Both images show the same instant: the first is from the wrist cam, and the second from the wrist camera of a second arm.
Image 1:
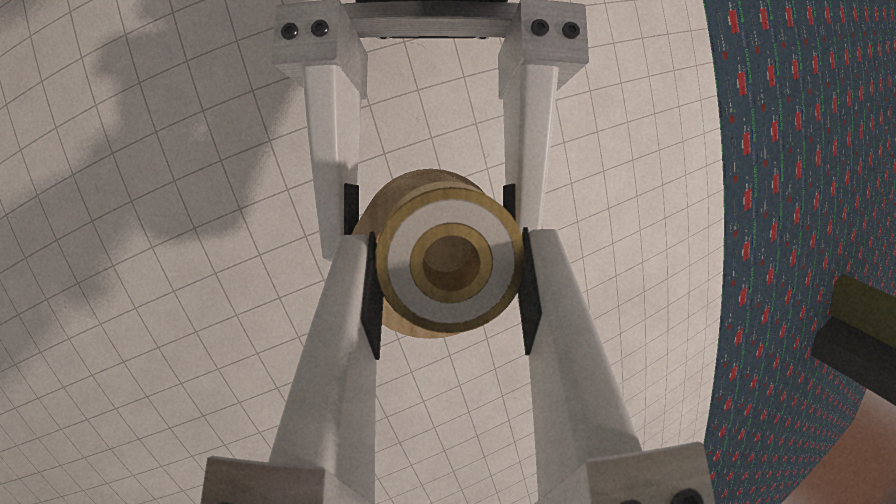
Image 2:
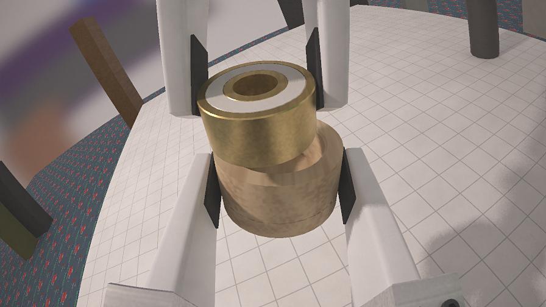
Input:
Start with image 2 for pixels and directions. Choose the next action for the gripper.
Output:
Tilt the gripped bearing's rear end 4 deg right and 7 deg farther from the camera, pivoting on its leading end. Move the gripped bearing 0.5 cm right and 0.9 cm farther from the camera. Then guide it straight in.
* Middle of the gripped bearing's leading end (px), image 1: (446, 247)
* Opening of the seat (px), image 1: (428, 267)
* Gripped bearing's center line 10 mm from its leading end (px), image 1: (449, 258)
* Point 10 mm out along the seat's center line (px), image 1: (427, 282)
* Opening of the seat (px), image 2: (277, 142)
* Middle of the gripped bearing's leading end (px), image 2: (262, 129)
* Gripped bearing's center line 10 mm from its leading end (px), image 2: (257, 99)
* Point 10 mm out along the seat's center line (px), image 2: (276, 116)
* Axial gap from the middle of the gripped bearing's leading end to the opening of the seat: 1.1 cm
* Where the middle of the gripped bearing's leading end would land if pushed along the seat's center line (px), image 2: (264, 159)
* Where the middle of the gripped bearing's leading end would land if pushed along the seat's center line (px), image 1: (445, 233)
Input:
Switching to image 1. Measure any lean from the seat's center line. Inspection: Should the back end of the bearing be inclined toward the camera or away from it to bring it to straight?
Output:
The back end should be inclined 7° away from the camera.
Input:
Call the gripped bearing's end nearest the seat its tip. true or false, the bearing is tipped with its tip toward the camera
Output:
false
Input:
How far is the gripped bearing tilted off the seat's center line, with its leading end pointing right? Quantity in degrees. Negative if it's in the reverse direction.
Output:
-3
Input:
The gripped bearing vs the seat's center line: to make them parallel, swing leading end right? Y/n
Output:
Yes
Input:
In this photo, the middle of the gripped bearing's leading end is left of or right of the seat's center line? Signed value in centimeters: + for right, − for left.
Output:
0.4
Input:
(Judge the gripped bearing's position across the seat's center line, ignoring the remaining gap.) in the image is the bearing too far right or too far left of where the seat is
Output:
too far right
